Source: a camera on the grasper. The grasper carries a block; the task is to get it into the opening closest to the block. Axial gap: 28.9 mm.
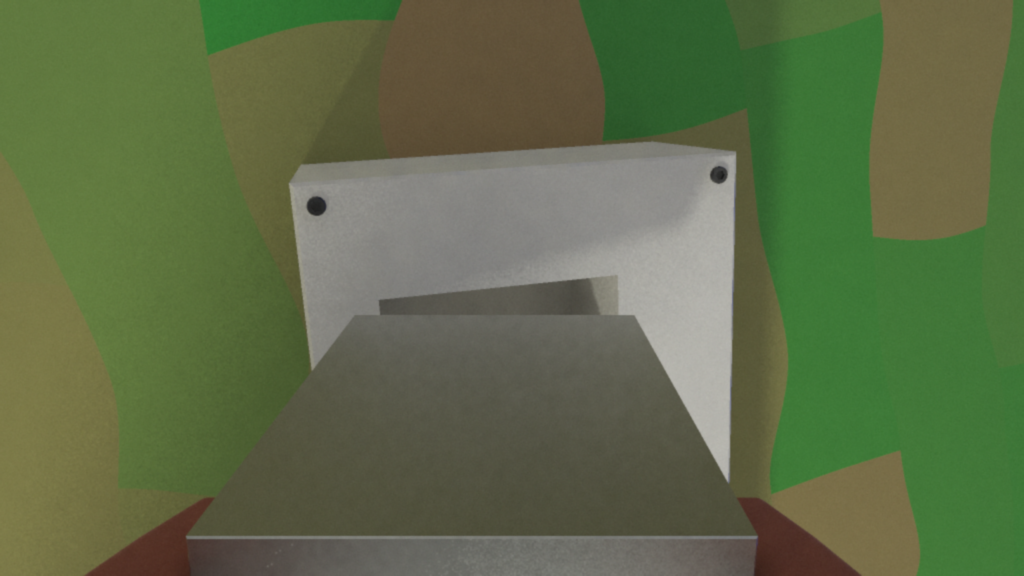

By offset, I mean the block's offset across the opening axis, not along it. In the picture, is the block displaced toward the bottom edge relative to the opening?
No
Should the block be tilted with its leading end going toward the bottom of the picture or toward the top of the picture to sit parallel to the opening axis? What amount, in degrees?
Down, 0.1 degrees
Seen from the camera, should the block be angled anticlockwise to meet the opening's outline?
Yes
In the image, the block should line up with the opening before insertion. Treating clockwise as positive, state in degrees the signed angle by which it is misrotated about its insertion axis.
+2.9°
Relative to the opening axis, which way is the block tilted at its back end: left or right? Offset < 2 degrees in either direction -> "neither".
Left
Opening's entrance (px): (505, 341)
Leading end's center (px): (494, 373)
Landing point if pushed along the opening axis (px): (472, 334)
